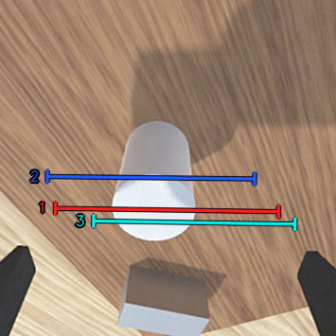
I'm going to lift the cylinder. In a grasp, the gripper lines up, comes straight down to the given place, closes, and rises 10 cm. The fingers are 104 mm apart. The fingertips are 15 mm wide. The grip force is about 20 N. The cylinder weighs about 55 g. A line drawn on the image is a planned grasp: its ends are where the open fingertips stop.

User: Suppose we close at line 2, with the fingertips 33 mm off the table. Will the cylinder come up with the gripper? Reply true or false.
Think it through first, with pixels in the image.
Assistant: Open fingertips: (47, 176) and (254, 178)
Way in: clear.
The fingers overlap it by 23 mm from their tips.
Width at the pads: 36 mm
Once gripped, the pads press on it head-on.
Weight: about 55 g
Center of mass: (155, 176), 2 mm horizontally from the middle of where it's gripped
The pads can hold that.
Answer: true
